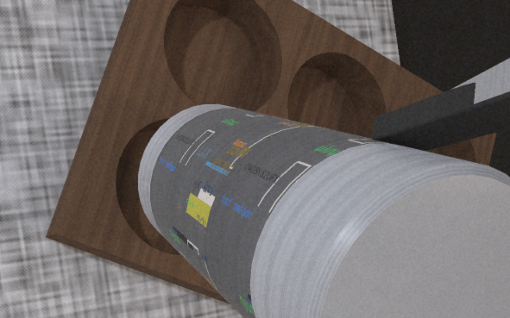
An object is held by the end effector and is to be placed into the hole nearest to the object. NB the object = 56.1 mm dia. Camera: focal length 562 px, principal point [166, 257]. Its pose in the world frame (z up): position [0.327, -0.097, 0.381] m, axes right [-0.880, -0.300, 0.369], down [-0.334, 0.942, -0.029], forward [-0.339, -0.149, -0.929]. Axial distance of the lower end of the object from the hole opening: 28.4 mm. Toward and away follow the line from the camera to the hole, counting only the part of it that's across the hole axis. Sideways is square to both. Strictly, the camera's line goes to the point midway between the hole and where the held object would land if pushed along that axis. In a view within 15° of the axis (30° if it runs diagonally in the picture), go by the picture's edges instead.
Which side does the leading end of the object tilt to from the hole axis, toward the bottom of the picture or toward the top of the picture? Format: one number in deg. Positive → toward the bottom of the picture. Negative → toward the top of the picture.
-19

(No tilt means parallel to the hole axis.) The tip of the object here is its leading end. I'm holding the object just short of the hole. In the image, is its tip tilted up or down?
Up

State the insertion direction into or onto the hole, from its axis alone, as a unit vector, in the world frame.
[0.00, 0.00, -1.00]

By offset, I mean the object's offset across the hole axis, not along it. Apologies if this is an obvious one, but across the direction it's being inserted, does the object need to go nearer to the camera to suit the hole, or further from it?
further

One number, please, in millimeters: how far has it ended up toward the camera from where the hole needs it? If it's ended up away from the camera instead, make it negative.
+2.2 mm

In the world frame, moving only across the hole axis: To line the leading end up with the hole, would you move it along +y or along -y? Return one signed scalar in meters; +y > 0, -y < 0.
-0.0014

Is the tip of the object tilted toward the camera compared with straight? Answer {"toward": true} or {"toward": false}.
{"toward": false}

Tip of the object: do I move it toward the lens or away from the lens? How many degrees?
Toward the lens, 11°

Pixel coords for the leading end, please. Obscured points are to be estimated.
[206, 177]

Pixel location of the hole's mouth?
[182, 186]

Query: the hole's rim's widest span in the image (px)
139 px

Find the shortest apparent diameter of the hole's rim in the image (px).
125 px

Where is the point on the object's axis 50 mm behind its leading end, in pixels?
[264, 210]

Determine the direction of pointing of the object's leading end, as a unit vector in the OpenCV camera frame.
[-0.30, -0.33, 0.89]

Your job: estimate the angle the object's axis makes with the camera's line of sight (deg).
25°

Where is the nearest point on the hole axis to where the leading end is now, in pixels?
[210, 175]

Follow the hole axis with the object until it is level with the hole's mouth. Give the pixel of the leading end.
[177, 188]

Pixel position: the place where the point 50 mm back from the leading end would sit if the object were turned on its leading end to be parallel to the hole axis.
[276, 151]
